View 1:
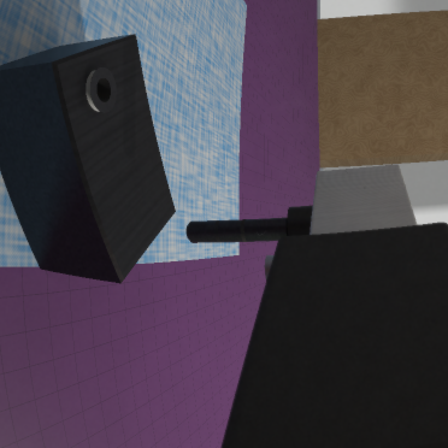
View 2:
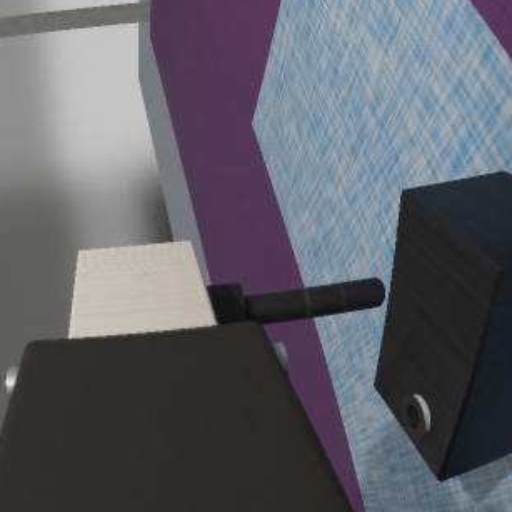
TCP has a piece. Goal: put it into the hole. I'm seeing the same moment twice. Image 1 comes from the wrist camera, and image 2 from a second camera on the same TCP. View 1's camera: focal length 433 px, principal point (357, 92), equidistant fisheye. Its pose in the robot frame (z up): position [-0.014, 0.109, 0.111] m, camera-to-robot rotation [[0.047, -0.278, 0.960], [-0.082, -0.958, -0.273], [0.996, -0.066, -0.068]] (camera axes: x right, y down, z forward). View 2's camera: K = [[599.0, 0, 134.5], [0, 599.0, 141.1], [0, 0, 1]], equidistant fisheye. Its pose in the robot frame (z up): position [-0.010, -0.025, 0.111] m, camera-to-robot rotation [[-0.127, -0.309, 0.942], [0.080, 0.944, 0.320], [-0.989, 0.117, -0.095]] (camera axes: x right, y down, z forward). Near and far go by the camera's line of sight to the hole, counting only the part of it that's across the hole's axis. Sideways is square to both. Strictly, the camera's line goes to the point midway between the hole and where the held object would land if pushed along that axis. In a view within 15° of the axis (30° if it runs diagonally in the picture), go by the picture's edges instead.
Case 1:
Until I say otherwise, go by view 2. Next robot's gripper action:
Tilt the piece's rear end 3.5 degrees down in the image and 3.4 degrees closer to the camera, pivoting on its tip. Shift the piece 30.4 mm down in the image and 30.6 mm farther from the camera. Then push it straight in.
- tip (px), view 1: (189, 232)
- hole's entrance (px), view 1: (103, 90)
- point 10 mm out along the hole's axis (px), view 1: (133, 87)
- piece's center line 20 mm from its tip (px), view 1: (255, 230)
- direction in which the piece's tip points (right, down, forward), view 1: [-1.00, 0.09, -0.01]
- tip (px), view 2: (381, 291)
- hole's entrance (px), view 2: (413, 416)
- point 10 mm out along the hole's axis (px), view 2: (378, 427)
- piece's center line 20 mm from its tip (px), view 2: (290, 305)
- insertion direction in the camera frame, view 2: [0.99, -0.12, 0.10]
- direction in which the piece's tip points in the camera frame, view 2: [1.00, -0.09, 0.01]
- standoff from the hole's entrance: 16.3 mm
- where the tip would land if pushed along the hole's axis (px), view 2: (444, 275)
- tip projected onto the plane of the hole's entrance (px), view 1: (142, 229)
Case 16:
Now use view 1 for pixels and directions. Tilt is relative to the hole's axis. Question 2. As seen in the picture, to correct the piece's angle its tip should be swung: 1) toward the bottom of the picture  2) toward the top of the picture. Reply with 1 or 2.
2
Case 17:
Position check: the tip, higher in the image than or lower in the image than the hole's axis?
lower
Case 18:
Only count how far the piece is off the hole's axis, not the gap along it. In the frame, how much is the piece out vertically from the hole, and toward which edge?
39.3 mm, toward the bottom edge
